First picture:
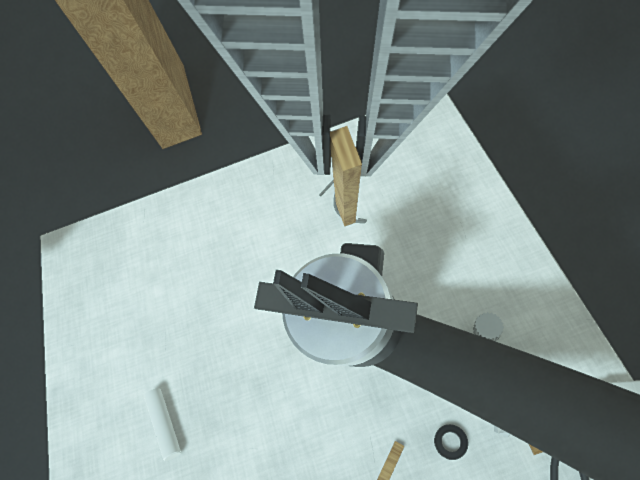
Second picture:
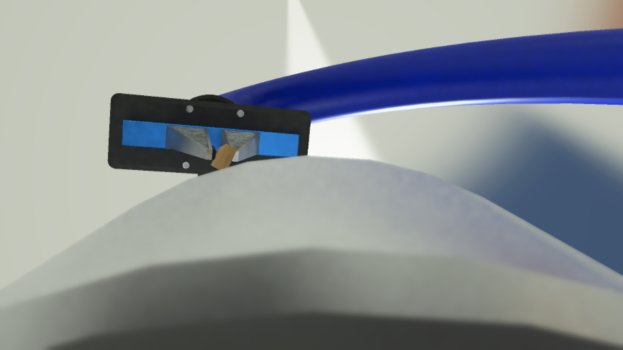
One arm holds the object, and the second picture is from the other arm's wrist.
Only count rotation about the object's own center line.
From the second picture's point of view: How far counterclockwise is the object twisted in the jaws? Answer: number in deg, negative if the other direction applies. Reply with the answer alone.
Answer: -21.8
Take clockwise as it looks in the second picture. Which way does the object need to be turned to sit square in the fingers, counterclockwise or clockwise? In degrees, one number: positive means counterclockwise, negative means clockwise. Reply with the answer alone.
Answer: 21.8
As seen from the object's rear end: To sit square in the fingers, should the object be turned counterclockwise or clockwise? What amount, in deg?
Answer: 21.8° clockwise
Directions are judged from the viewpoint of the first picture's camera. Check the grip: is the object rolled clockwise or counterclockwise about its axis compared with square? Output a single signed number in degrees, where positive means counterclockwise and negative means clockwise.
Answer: 21.8
